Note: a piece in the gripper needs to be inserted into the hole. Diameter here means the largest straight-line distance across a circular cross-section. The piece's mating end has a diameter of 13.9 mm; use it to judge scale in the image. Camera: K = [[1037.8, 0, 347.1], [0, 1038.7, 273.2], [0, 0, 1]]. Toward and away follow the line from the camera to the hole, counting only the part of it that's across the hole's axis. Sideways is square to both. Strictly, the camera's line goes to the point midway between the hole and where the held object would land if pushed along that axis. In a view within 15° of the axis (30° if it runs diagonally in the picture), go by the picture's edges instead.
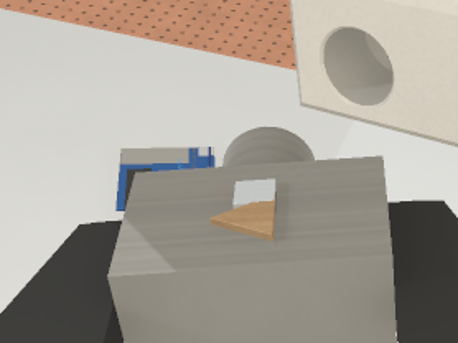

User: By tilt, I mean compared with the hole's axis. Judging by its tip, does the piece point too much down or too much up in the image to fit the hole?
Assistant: up
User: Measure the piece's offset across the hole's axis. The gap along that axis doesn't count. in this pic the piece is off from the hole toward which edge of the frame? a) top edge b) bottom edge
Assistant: b
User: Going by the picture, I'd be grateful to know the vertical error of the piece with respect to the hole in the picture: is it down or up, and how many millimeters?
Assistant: Down, 4 mm
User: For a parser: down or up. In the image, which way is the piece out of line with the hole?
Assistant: down
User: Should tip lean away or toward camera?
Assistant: toward
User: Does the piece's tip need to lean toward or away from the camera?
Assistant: It needs to lean toward the camera.
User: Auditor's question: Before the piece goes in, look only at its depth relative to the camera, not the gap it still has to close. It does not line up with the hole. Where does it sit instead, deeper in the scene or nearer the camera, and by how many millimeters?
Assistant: Nearer the camera, 1 mm
